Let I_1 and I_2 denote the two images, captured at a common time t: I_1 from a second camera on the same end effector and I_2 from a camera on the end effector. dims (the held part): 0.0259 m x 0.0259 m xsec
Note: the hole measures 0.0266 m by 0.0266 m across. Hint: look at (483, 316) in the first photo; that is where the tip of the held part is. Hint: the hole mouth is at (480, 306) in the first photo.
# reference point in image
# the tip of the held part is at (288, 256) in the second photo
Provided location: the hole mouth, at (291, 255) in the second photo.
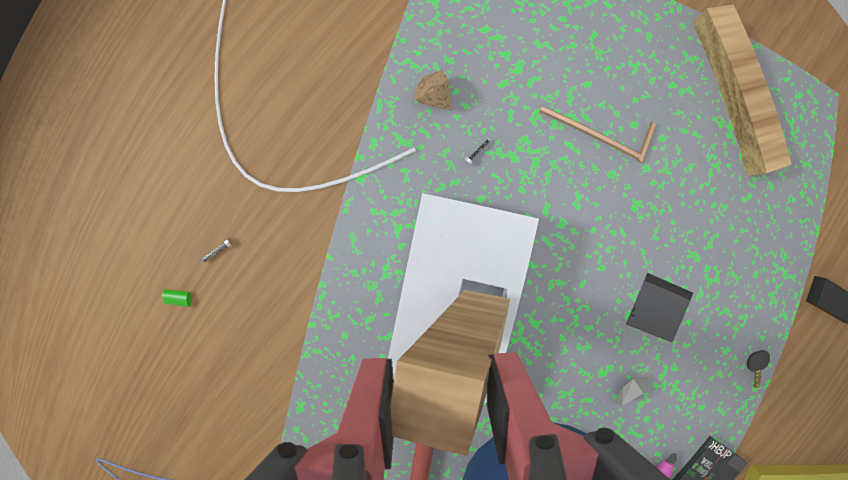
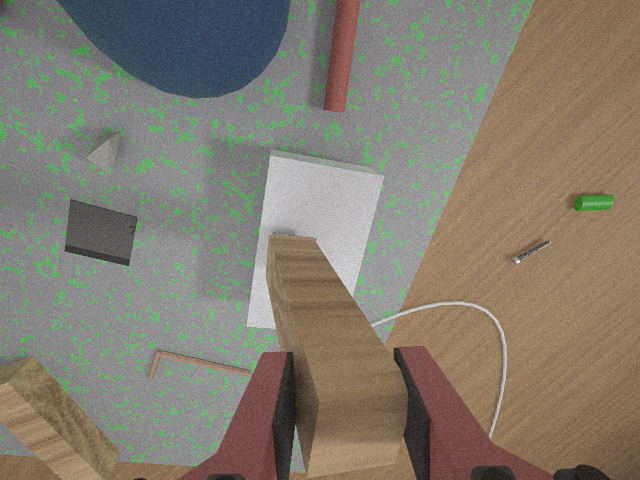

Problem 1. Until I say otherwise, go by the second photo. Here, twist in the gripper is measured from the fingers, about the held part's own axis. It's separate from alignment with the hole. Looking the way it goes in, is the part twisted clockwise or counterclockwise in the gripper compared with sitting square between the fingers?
It's twisted clockwise in the gripper.
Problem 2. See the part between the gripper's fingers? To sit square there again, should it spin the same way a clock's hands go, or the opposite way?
It should spin the opposite way to a clock's hands, by 11°.
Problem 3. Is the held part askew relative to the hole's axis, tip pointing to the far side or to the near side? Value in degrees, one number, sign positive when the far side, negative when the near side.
0
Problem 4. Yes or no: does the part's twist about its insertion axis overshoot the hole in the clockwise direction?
No
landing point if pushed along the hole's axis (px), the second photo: (288, 249)
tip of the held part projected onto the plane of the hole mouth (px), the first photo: (483, 312)
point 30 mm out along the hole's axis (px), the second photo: (294, 277)
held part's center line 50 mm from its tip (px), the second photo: (306, 299)
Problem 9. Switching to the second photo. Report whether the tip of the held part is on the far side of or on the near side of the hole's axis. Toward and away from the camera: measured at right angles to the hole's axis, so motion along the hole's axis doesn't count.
near side
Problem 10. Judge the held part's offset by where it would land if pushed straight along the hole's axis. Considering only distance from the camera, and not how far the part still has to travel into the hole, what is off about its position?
It is too close to the camera
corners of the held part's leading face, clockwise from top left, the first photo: (464, 289), (510, 298), (501, 343), (456, 333)
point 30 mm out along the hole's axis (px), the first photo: (479, 318)
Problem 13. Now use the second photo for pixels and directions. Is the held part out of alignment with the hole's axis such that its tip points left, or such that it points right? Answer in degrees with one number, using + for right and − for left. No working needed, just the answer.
-6
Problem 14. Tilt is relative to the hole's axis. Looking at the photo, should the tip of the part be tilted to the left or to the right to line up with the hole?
To the right.
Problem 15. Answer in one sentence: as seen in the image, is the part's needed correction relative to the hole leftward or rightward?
Its needed correction is rightward.
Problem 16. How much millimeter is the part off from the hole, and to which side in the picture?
1.7 mm to the left
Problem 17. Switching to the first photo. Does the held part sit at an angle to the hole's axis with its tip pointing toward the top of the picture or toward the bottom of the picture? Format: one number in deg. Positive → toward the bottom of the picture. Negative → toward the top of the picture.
0
